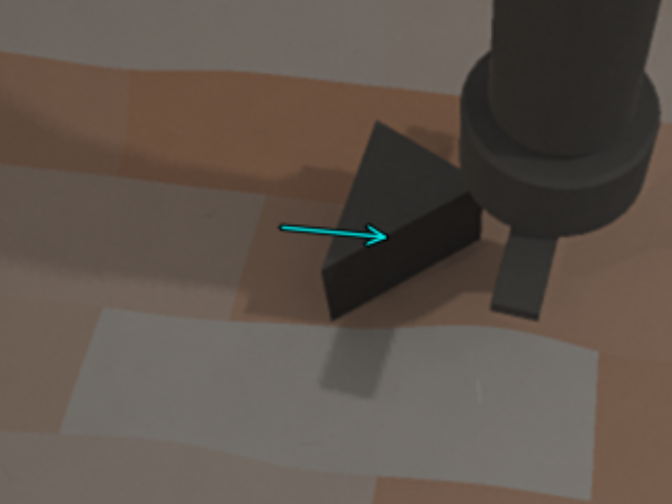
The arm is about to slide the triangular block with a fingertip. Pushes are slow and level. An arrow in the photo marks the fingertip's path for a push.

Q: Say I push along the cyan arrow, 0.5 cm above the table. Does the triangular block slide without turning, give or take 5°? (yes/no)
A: yes
